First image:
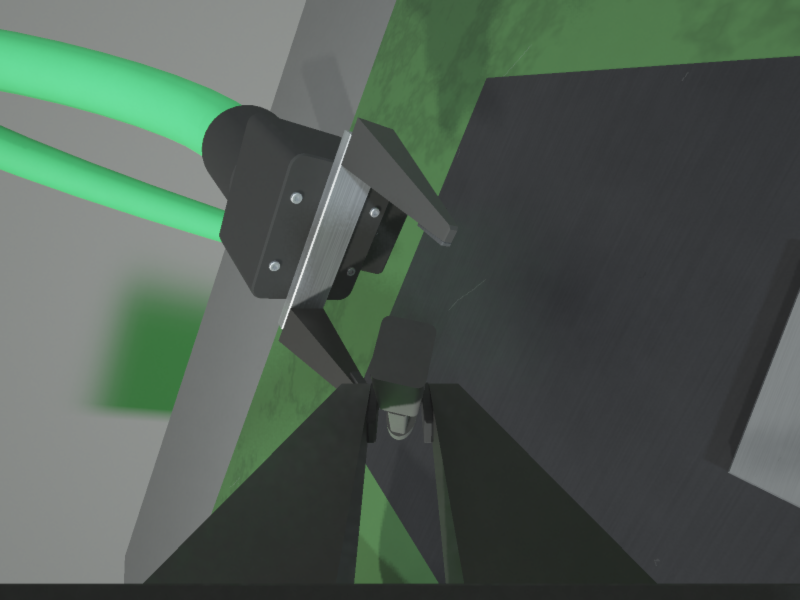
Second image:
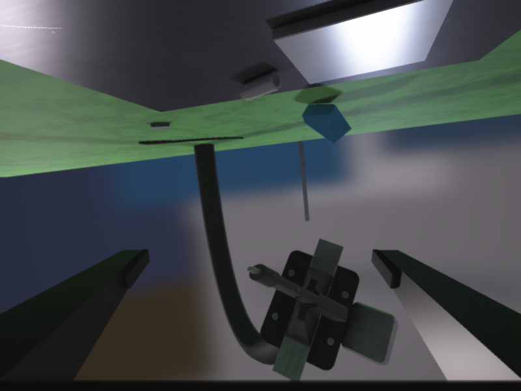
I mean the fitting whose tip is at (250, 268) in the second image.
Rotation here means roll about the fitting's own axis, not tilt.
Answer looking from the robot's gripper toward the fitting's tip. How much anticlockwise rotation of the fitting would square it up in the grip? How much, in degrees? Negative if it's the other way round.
13

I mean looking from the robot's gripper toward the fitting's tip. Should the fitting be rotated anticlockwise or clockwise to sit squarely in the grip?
Anticlockwise

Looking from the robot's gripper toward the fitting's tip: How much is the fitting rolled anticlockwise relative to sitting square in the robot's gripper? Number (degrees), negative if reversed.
-13

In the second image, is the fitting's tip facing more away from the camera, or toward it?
Toward
